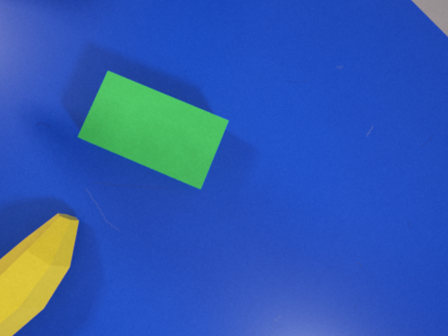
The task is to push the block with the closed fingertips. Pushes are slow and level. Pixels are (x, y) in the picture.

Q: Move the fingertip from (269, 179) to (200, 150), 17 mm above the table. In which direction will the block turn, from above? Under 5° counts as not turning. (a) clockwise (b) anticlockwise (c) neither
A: c
